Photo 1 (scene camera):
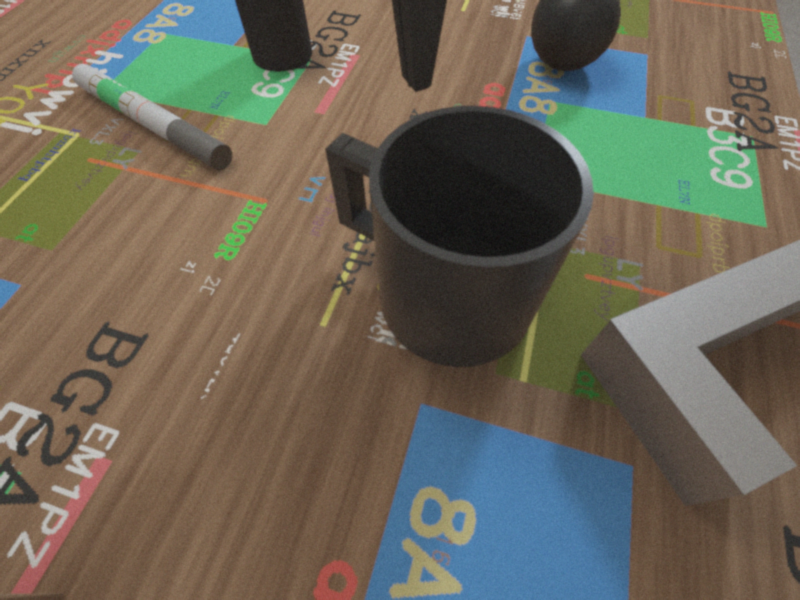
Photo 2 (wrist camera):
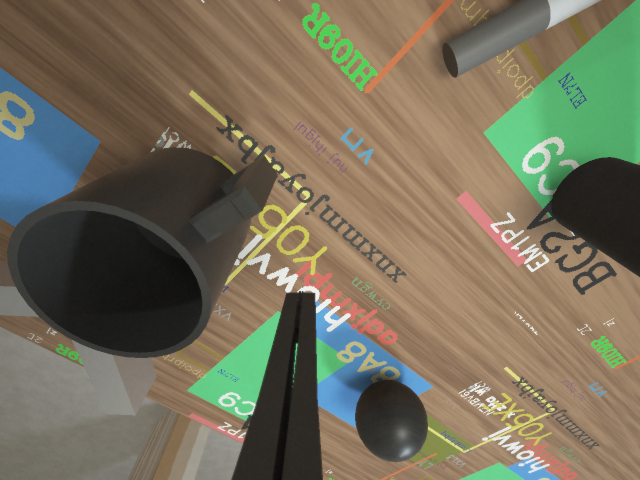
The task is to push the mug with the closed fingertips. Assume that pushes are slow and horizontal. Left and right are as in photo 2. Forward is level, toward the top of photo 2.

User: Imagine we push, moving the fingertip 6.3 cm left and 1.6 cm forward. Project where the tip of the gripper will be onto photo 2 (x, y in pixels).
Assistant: (154, 268)

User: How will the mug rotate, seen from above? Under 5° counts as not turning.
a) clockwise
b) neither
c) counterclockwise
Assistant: b

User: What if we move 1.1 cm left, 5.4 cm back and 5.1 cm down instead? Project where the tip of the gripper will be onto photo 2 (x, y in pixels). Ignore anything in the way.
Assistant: (292, 311)

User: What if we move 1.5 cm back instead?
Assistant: (302, 322)

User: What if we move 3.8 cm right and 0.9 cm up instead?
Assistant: (388, 311)

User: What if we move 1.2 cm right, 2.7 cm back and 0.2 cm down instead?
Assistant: (327, 337)
